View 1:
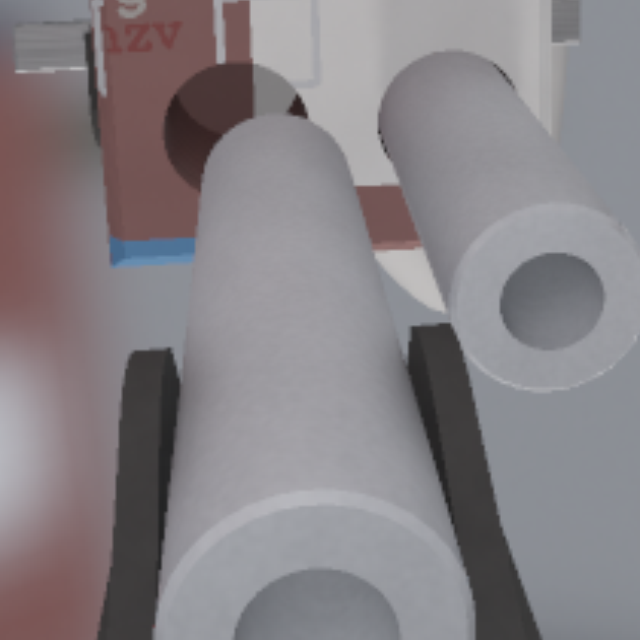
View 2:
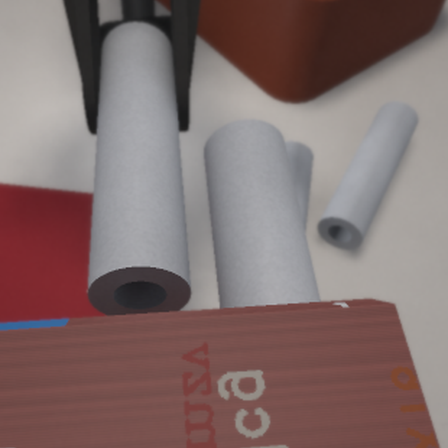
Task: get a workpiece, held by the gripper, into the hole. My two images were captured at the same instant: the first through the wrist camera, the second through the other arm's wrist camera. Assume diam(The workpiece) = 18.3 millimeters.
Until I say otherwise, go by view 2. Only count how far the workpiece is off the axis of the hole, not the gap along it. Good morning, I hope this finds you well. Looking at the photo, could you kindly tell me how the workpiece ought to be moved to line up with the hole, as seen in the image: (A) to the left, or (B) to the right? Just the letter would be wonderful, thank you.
A
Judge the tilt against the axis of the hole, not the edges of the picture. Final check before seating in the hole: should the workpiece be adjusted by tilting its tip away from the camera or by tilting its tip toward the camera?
It should be adjusted by tilting its tip 2° away from the camera.
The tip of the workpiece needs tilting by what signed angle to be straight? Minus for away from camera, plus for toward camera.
-2°
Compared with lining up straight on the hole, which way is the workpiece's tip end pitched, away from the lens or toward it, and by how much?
Toward the lens, 2°
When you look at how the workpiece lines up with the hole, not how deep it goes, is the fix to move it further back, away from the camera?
Yes
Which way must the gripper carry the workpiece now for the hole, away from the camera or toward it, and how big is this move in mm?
Away from the camera, 4 mm.
